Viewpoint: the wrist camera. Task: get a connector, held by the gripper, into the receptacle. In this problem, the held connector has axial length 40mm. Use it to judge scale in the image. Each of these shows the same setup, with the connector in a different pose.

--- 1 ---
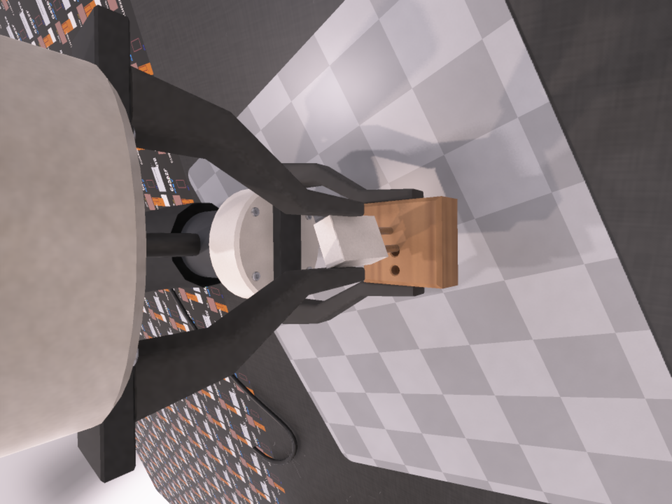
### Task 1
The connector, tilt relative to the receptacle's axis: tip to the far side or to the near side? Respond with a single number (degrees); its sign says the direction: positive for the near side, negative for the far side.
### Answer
0

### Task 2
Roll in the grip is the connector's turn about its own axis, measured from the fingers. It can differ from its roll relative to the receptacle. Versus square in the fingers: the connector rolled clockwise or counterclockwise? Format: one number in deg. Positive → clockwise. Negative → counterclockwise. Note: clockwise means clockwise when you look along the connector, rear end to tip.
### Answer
-21

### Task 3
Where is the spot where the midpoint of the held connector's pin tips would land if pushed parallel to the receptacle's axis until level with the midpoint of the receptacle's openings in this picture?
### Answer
(393, 239)

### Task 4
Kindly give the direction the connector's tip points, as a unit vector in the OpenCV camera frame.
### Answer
[0.68, -0.03, 0.73]

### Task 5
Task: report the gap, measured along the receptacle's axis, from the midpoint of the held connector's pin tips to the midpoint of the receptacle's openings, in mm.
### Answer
0

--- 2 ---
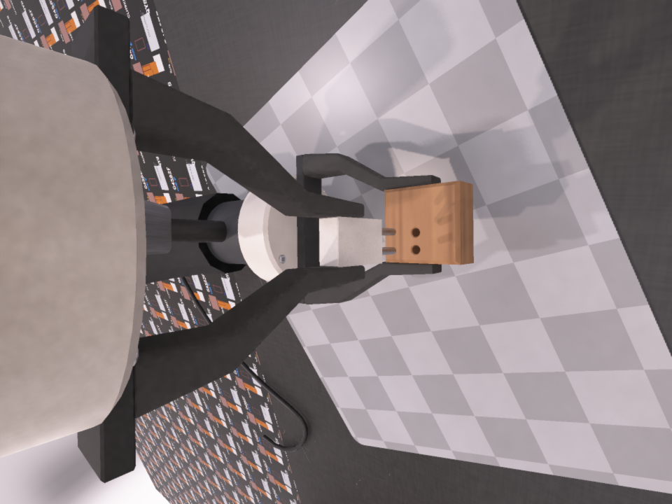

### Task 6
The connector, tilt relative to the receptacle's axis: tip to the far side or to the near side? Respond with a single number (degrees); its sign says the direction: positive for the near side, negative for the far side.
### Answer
0

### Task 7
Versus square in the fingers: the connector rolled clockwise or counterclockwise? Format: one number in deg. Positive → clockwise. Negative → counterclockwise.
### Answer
0

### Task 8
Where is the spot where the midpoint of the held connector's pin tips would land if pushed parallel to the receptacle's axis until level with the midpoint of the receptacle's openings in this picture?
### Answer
(415, 241)

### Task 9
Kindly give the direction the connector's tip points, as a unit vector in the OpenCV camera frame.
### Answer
[0.68, -0.01, 0.74]

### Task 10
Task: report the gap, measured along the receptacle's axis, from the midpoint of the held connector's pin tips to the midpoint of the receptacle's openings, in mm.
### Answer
19

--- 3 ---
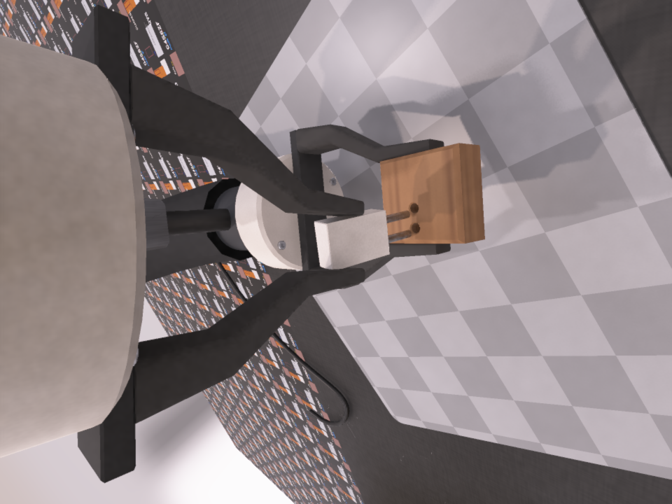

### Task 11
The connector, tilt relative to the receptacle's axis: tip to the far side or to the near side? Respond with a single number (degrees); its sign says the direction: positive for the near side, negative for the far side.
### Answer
9

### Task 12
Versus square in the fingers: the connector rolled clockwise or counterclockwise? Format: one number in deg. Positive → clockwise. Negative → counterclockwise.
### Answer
8

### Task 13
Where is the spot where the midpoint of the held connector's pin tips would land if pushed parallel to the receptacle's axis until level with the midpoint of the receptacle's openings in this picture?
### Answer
(410, 223)

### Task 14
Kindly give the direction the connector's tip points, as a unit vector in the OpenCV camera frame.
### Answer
[0.85, -0.22, 0.48]

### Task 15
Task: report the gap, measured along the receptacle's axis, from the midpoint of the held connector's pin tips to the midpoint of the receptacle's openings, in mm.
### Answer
2

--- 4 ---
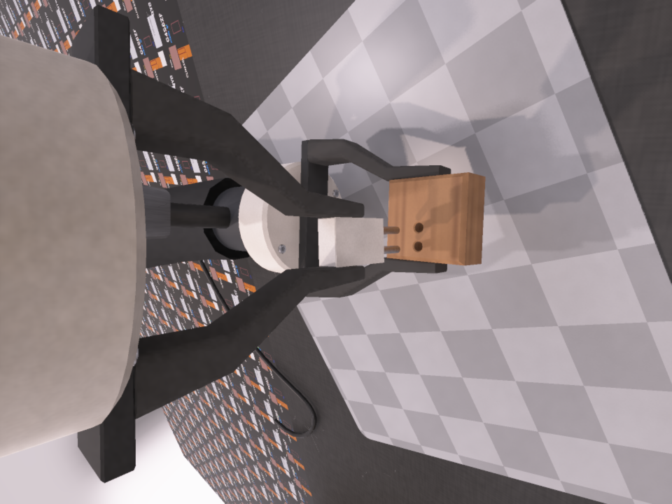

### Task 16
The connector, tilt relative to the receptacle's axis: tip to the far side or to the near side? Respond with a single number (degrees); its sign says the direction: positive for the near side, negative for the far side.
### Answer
-1

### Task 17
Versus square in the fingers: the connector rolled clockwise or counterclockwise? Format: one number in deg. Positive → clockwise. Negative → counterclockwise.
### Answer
0

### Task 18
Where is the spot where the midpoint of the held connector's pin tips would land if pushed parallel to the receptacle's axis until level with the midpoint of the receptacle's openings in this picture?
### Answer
(408, 239)

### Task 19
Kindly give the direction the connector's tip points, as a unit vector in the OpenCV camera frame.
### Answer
[0.73, -0.03, 0.68]

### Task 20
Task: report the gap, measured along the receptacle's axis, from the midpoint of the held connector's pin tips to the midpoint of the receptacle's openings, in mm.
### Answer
8

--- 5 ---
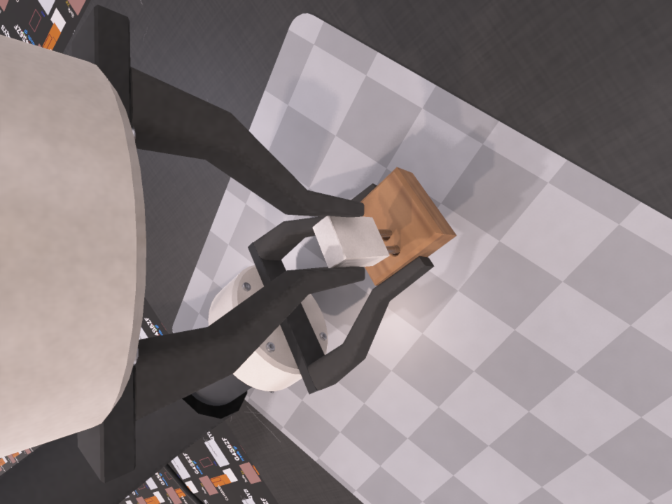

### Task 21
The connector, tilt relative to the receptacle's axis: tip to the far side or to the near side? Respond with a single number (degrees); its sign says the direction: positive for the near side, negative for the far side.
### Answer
3

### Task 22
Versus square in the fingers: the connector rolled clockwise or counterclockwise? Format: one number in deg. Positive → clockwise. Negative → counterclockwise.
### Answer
-28

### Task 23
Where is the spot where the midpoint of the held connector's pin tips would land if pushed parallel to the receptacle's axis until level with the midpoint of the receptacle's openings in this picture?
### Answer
(393, 241)

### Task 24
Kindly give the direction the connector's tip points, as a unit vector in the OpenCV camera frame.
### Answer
[0.68, -0.01, 0.74]

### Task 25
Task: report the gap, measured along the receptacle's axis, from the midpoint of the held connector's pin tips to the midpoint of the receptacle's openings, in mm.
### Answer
0

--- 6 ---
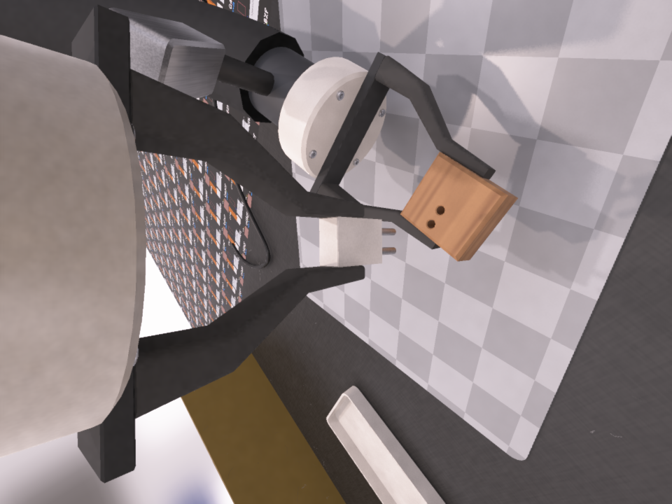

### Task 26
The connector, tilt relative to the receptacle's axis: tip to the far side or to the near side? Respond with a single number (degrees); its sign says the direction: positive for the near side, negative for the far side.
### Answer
0

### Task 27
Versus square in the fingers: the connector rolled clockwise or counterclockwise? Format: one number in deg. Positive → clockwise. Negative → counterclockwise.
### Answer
0

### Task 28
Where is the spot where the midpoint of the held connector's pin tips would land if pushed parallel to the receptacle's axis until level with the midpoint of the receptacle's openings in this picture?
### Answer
(426, 240)

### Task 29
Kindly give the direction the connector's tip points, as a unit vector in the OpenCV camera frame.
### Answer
[0.68, -0.01, 0.74]

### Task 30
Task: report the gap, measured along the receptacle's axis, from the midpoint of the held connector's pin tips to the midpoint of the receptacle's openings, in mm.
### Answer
30

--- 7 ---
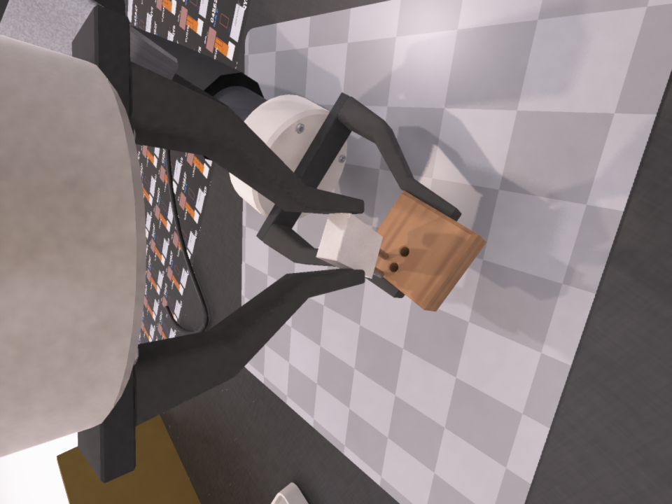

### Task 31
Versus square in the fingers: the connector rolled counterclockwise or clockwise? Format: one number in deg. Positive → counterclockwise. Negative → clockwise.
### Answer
-8

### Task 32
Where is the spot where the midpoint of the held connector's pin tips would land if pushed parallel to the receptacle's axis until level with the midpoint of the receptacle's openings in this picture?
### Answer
(384, 265)

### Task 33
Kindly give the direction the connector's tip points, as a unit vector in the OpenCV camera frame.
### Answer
[0.54, 0.31, 0.78]

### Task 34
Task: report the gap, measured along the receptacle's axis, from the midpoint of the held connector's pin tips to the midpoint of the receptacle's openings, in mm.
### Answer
1

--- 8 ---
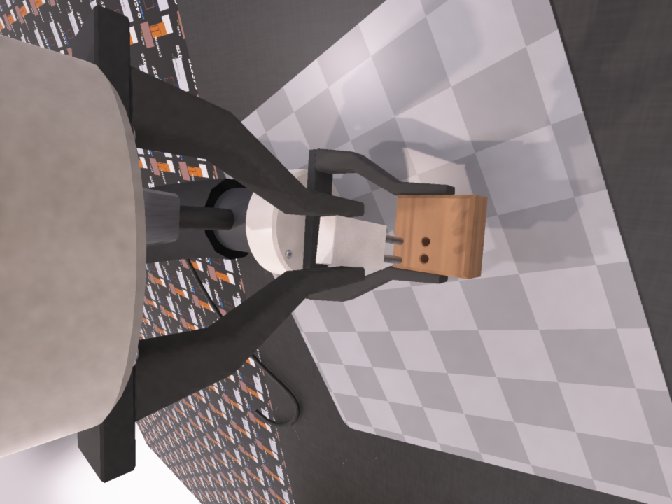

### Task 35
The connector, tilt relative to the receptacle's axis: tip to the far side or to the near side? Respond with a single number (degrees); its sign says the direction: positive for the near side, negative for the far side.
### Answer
7

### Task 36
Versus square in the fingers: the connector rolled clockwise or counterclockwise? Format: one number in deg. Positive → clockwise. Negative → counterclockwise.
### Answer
1

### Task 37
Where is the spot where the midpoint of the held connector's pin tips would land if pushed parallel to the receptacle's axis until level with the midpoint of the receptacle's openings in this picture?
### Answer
(425, 249)

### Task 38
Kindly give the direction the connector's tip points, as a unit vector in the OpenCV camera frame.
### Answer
[0.76, 0.11, 0.64]

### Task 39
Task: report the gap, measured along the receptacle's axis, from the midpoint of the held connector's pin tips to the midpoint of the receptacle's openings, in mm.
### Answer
22
